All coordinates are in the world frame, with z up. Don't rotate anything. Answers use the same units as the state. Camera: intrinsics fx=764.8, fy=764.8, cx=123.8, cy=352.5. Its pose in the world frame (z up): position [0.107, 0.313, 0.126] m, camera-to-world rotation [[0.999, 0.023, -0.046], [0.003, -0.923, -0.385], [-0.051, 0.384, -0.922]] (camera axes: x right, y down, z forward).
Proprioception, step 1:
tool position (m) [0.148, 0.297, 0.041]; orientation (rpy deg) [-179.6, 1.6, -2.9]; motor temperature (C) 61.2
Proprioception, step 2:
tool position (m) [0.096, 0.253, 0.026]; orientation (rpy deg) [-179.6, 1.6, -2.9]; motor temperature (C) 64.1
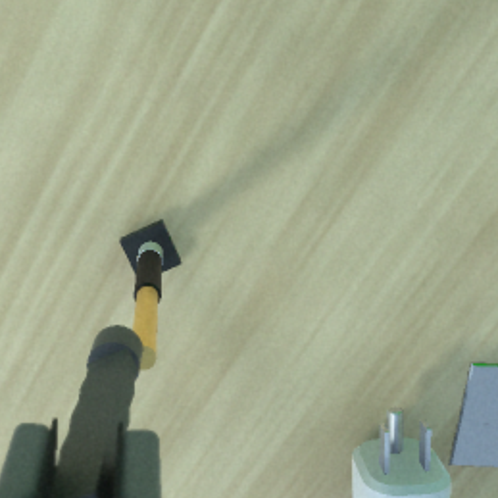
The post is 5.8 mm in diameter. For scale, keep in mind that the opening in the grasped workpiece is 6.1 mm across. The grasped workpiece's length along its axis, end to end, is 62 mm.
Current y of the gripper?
0.253

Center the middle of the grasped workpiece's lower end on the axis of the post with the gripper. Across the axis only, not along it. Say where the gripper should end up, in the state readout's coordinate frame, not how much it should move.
[0.101, 0.251, 0.026]
